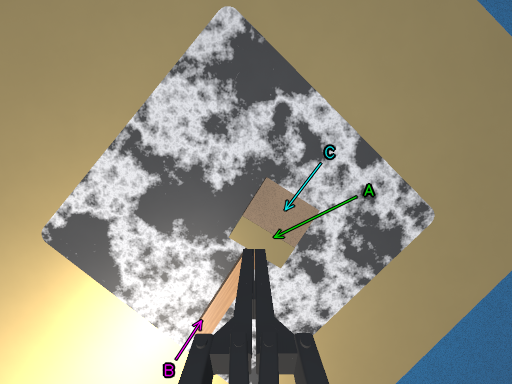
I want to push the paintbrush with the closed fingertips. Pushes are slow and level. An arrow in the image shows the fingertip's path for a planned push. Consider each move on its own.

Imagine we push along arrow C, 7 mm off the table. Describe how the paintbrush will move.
It slides along with almost no turn.

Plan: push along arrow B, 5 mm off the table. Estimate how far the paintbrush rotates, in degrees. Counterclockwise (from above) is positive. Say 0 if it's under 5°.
0

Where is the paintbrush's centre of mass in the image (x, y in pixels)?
(256, 247)
